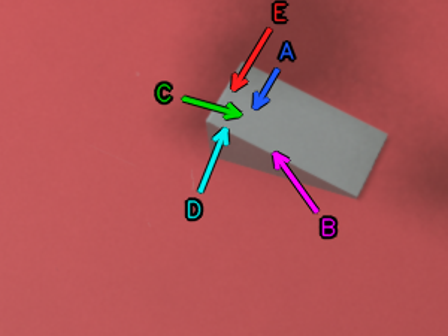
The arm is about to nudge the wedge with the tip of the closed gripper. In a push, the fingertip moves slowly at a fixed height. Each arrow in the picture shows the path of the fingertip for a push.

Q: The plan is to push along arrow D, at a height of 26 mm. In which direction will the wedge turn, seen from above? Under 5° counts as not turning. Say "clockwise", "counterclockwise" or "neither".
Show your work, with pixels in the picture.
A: The push goes from (200, 190) to (225, 130).
In the picture, it goes mostly up.
The center of mass is at (278, 129). Projected to the push's height, it's at (277, 116).
The push's line passes left of the center of mass.
Pushing up, left of the center of mass, turns it clockwise.
Answer: clockwise
